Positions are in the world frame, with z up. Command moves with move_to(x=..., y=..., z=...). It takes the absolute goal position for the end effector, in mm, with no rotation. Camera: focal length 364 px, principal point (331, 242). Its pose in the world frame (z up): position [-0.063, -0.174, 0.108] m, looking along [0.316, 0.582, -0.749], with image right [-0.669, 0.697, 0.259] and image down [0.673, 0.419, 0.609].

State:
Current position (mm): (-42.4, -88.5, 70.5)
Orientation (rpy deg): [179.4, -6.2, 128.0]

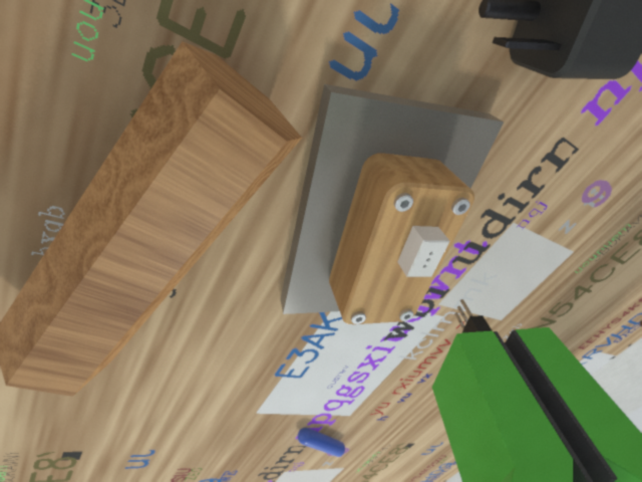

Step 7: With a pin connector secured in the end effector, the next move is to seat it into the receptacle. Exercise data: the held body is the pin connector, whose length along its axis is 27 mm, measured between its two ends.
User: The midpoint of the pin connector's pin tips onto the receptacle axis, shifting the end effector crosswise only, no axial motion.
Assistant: move_to(x=-43.0, y=-88.6, z=70.5)
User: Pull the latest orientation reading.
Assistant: [179.4, -6.2, 128.0]
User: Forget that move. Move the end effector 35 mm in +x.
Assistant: move_to(x=-7.4, y=-88.5, z=70.5)
